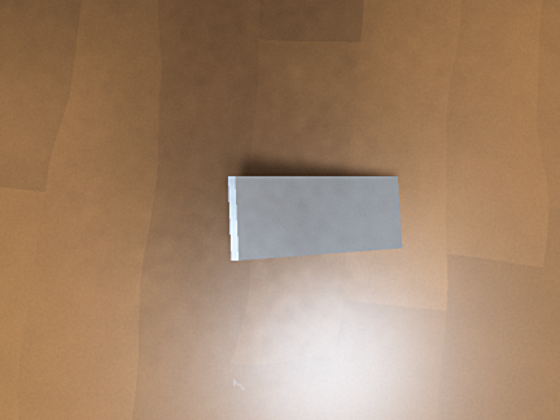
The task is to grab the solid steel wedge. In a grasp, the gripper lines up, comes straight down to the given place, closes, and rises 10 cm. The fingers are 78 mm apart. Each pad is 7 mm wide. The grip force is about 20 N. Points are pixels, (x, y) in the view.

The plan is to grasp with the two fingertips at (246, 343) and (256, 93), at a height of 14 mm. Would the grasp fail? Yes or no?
No
